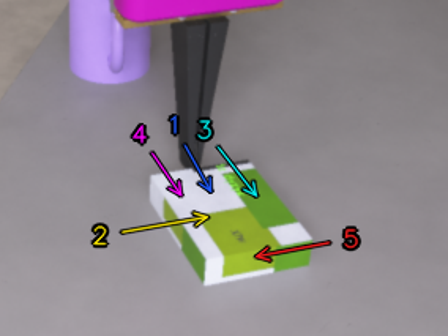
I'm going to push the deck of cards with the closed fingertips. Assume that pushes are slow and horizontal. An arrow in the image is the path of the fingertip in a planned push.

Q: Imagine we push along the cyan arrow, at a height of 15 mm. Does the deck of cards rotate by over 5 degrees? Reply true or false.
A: true
